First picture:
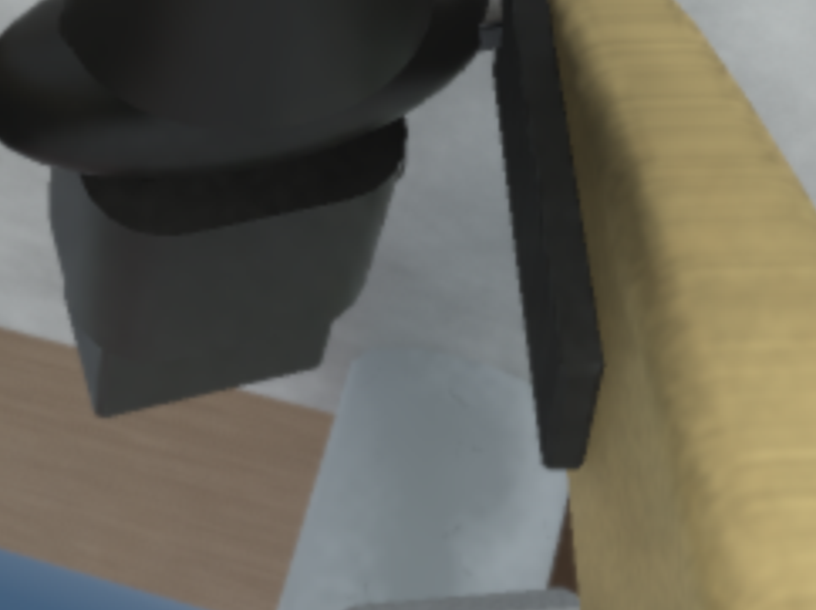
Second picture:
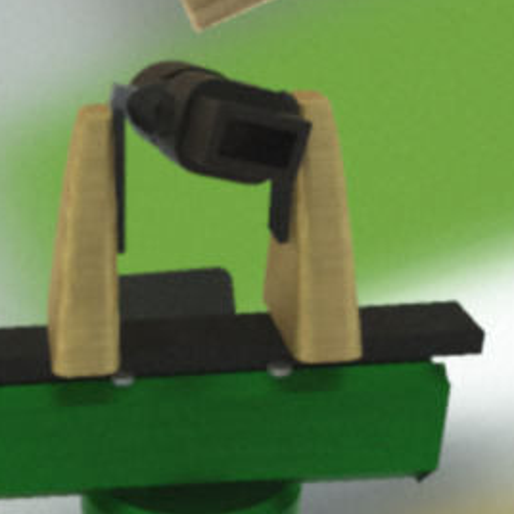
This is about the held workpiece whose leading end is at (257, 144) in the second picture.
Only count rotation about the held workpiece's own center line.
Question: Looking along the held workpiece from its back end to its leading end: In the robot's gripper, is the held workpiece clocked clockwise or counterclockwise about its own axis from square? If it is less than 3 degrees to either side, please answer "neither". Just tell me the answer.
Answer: counterclockwise
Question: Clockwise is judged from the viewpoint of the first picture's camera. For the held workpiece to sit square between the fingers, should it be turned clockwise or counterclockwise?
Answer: clockwise
